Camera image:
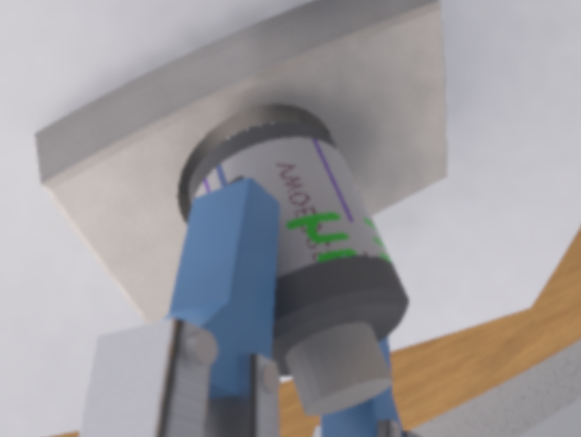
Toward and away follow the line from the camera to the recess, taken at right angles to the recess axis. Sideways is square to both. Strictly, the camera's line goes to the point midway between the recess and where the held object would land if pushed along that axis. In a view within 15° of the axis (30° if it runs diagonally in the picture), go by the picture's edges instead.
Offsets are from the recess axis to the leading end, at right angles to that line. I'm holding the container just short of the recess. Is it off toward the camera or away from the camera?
It's off toward the camera.

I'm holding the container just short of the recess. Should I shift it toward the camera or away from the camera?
I should shift it away from the camera.

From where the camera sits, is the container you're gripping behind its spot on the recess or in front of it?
In front

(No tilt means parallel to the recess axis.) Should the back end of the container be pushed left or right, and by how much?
Right, 12°

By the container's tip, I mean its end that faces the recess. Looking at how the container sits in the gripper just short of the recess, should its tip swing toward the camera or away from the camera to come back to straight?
Its tip should swing 11° away from the camera.
